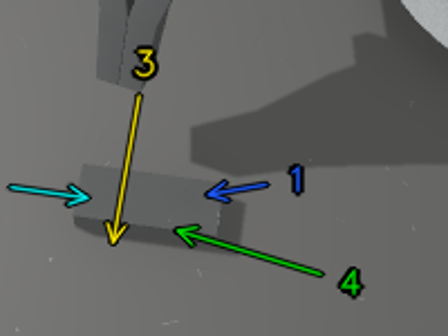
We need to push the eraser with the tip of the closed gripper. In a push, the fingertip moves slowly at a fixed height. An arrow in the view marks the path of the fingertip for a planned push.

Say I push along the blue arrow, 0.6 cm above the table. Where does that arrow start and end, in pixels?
From (266, 184) to (208, 194)

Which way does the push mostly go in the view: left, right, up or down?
left

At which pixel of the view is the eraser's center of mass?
(148, 205)

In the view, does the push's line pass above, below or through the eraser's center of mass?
Through it

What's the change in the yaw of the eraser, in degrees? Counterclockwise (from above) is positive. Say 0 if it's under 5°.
0
